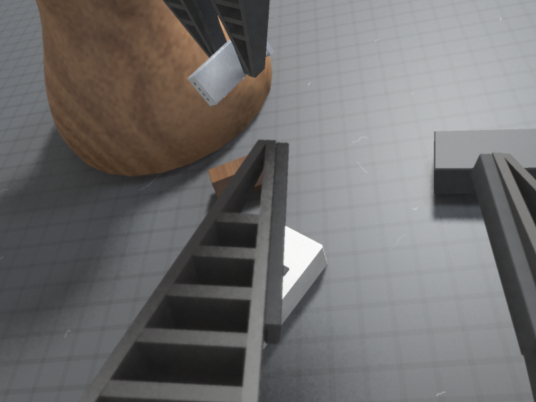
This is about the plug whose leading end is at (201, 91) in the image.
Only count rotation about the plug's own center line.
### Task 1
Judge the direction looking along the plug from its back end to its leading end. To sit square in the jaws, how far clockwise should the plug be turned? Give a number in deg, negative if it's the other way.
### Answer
-30
